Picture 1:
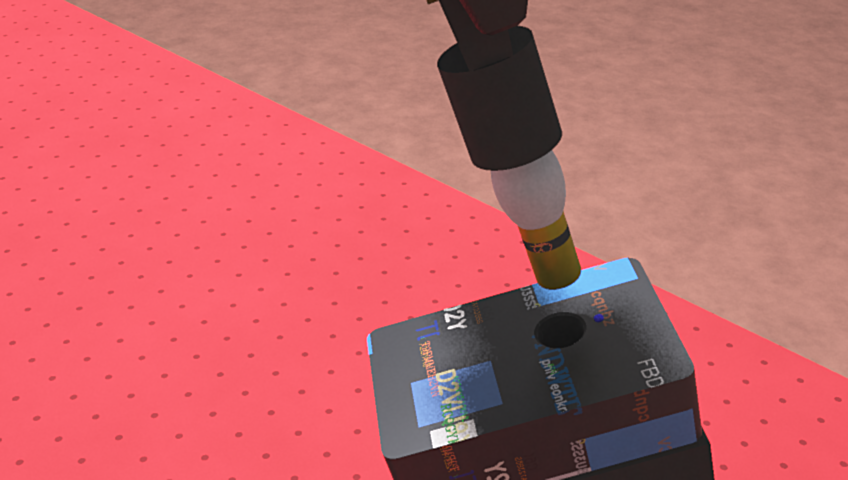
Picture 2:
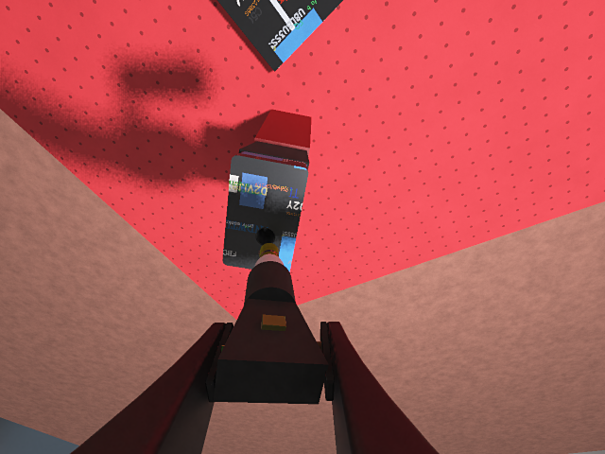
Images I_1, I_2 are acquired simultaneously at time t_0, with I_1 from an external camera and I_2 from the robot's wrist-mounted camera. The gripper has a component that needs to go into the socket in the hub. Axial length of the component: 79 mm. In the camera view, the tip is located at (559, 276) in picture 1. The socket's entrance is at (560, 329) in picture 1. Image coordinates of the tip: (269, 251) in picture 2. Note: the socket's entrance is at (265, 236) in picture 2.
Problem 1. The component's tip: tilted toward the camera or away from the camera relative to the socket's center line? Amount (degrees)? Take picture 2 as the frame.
5° away
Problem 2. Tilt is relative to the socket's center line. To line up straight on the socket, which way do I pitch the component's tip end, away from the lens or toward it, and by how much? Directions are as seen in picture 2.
Toward the lens, 5°
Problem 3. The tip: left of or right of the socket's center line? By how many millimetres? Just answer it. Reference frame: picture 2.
3.8 mm right
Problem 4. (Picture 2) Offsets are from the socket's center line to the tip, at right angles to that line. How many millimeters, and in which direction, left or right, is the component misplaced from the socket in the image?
3.8 mm, right
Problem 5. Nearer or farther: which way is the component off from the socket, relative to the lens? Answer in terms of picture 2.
Farther
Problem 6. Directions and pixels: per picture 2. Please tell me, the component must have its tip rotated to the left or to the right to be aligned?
To the right.
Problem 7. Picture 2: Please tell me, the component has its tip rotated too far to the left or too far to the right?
Too far to the left.
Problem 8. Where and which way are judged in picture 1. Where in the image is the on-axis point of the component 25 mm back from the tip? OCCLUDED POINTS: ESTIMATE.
(524, 171)
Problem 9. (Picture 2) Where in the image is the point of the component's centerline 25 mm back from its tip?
(269, 274)
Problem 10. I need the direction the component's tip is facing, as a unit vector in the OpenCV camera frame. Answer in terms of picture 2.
[-0.12, -0.31, 0.94]
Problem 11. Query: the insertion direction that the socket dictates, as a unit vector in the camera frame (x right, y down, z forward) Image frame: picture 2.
[-0.01, -0.36, 0.93]
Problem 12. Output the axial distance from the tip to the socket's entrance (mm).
10.8
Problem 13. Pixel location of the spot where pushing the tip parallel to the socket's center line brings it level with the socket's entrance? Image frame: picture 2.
(271, 242)
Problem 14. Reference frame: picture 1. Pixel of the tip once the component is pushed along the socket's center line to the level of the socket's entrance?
(568, 315)
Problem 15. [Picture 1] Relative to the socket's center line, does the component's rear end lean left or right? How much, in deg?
5° left
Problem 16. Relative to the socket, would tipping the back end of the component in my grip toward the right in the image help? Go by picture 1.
Yes
